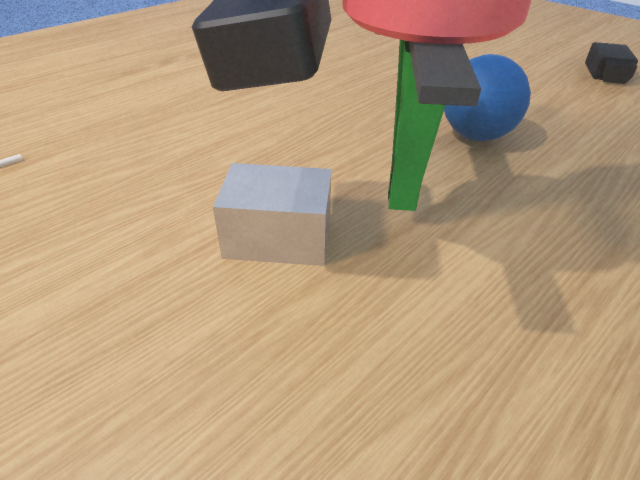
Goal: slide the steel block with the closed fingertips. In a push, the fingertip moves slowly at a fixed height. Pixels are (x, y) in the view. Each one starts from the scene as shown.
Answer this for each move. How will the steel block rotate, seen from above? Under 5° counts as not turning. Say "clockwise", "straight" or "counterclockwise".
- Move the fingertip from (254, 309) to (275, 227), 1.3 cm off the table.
straight
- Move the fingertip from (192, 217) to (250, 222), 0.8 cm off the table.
straight
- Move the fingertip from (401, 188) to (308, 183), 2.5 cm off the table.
counterclockwise
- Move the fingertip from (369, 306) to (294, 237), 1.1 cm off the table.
counterclockwise
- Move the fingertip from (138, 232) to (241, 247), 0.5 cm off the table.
counterclockwise
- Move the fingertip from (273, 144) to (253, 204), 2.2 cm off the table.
counterclockwise
